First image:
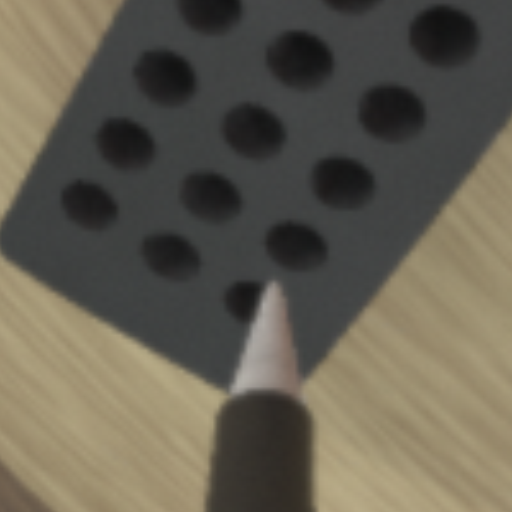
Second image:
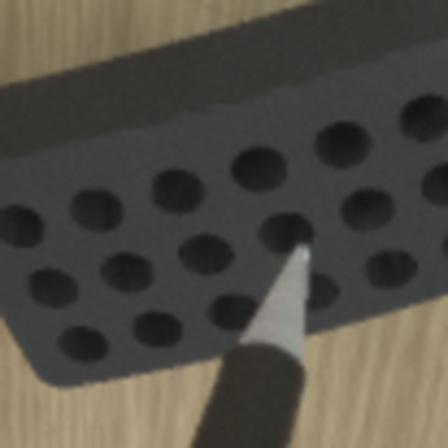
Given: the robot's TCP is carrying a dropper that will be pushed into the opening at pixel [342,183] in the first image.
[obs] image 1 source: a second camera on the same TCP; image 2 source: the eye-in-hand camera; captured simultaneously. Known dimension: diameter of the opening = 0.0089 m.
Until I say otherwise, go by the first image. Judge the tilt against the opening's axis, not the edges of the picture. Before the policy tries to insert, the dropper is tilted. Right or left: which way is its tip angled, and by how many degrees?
Left, 9 degrees

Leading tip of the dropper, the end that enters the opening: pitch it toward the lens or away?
Toward the lens

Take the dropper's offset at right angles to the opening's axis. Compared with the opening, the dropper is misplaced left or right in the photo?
Left

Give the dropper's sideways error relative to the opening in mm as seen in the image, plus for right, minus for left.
-2.9 mm

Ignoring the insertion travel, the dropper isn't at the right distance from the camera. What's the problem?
It's too far from the camera.
